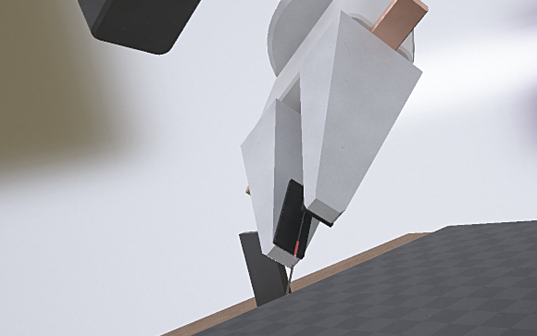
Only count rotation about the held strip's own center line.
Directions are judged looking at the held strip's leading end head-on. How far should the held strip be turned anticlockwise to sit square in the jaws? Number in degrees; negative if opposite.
-24
